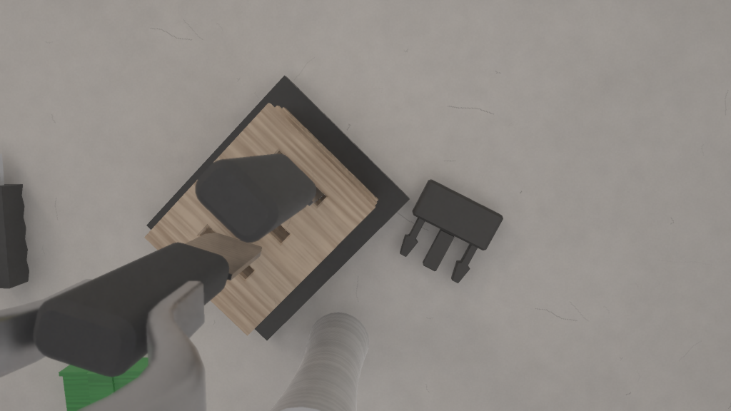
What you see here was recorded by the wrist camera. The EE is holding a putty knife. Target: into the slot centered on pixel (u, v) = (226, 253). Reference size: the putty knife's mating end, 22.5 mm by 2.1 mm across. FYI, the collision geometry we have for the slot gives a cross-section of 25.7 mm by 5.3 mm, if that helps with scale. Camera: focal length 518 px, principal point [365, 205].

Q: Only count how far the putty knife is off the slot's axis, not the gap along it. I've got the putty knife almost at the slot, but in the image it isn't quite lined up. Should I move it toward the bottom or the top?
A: bottom
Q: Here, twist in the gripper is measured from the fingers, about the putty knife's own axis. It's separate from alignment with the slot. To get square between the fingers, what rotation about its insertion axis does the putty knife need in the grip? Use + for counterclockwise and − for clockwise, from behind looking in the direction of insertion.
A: 16.3°
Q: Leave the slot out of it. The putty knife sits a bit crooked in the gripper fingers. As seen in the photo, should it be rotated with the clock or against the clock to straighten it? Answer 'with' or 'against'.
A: against
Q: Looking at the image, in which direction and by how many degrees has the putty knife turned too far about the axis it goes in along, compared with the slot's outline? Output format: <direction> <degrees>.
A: counterclockwise 27.6
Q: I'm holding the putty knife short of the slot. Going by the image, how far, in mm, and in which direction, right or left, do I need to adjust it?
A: 5 mm, left
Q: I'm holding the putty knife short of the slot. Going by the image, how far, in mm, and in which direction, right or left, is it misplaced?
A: 5 mm, right
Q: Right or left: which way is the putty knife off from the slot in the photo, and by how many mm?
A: Right, 5 mm
